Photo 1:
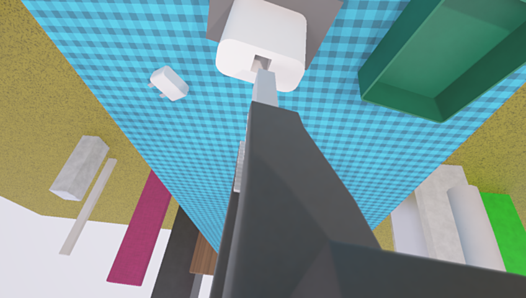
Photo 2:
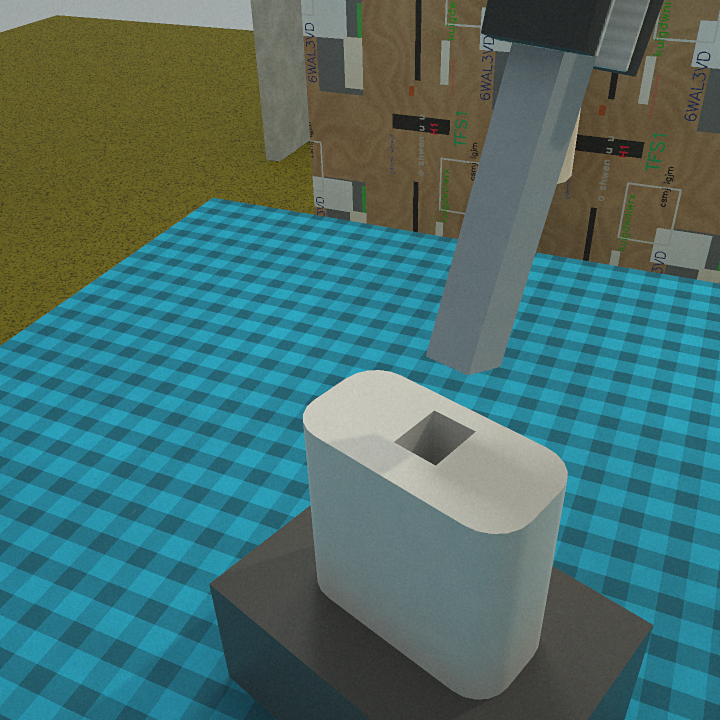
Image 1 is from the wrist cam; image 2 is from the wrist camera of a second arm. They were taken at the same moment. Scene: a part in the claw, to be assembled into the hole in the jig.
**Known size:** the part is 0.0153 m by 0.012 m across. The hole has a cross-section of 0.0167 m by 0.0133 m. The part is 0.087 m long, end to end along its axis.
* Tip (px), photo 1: (263, 80)
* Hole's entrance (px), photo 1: (260, 65)
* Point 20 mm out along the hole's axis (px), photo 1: (257, 83)
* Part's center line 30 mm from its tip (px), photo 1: (263, 98)
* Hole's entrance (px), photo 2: (435, 436)
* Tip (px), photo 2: (463, 362)
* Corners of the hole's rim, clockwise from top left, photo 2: (393, 442), (434, 410), (475, 431), (435, 465)
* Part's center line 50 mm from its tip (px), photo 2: (525, 151)
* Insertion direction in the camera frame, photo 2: [0.03, 0.81, 0.58]
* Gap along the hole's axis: 22 mm
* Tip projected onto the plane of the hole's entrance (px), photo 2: (459, 431)
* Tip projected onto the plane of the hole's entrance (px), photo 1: (267, 61)
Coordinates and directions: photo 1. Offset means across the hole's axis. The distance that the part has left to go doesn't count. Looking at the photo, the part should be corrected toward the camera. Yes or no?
No
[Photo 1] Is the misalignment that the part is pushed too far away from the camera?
No
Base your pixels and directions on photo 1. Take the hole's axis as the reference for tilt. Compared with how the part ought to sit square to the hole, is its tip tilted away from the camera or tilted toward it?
Away from the camera
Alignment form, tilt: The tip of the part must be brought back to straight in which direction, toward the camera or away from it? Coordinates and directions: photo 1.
The tip must be brought back 22° toward the camera.
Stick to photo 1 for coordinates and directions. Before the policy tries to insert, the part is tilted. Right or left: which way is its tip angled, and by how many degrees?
Left, 3 degrees
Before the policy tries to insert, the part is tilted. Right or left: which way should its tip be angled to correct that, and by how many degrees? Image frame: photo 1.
Right, 3 degrees
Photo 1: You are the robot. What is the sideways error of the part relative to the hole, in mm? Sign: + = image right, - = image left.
+4 mm
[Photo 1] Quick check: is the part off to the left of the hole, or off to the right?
It's off to the right.
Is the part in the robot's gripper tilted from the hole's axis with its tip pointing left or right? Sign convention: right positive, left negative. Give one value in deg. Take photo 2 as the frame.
-13
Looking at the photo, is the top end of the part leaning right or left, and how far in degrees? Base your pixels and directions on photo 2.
Right, 13°
